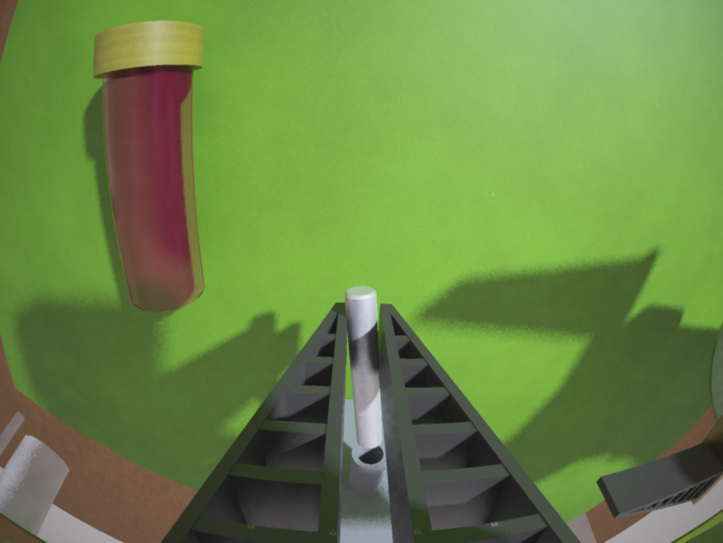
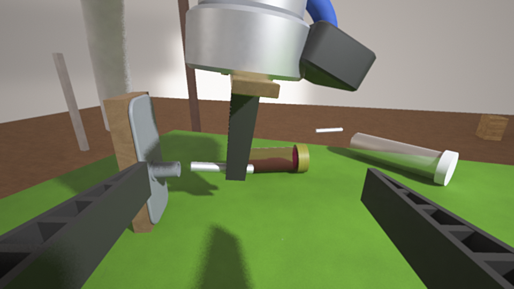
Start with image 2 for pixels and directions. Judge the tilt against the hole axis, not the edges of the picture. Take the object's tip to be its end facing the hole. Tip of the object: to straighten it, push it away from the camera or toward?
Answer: Away
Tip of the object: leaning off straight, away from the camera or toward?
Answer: Toward
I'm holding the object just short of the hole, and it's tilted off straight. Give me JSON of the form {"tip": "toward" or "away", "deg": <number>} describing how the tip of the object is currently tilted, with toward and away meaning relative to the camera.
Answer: {"tip": "toward", "deg": 10}
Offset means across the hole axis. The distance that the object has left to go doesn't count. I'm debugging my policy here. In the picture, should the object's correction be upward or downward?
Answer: Downward
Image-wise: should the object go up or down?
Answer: Down
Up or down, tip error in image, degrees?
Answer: Up 5°
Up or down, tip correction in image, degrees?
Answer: Down 5°
